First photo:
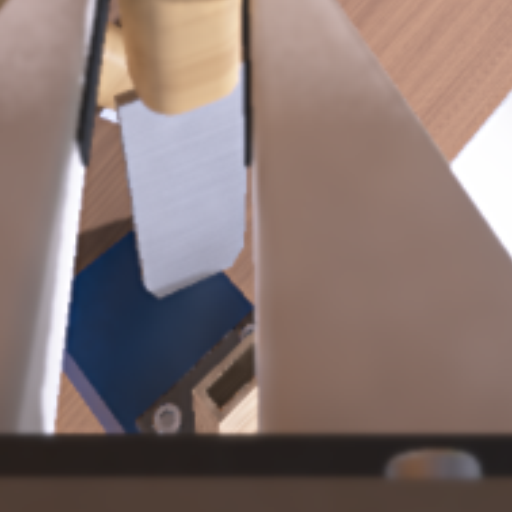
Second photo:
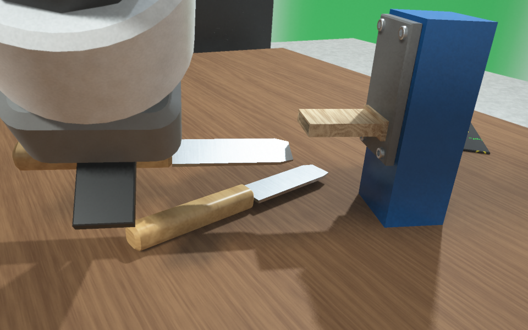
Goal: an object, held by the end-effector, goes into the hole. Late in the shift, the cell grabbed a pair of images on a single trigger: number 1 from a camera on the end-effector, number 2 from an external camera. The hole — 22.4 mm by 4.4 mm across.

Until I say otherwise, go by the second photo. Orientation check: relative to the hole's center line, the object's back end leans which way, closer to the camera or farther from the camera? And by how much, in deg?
0 degrees

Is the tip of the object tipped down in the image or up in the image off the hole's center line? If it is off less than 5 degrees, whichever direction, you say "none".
none

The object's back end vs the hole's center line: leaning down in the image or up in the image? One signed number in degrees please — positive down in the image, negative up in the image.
0

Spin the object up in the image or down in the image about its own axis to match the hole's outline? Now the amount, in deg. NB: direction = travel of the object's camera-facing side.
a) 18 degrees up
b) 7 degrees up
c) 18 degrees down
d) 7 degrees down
a

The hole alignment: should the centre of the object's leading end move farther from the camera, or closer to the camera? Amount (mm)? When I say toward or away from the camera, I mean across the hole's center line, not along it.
5.7 mm closer

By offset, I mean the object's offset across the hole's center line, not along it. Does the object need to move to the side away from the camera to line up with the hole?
No

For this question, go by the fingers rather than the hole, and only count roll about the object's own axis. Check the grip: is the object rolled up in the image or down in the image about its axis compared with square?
Up
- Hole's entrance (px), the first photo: [256, 356]
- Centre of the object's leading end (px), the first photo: [194, 279]
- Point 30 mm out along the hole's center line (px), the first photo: [261, 290]
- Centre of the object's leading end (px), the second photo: [290, 151]
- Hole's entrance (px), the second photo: [303, 122]
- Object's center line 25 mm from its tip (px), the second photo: [247, 151]
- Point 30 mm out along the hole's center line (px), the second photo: [250, 122]
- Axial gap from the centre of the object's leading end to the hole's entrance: 6.1 mm
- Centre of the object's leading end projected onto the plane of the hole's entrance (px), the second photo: [300, 150]
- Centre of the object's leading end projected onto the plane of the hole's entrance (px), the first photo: [195, 292]
